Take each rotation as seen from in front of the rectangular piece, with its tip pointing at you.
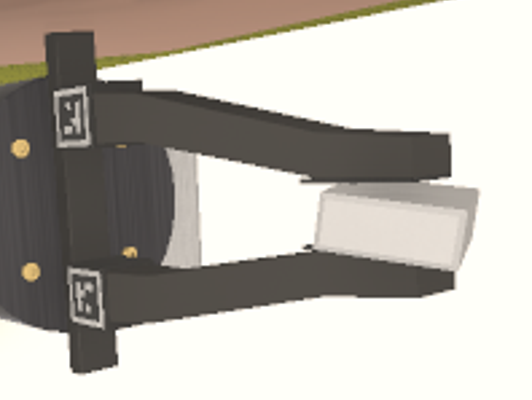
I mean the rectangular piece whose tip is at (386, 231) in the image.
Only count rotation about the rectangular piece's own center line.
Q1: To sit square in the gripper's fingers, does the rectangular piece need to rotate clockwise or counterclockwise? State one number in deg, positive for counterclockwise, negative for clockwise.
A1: 10
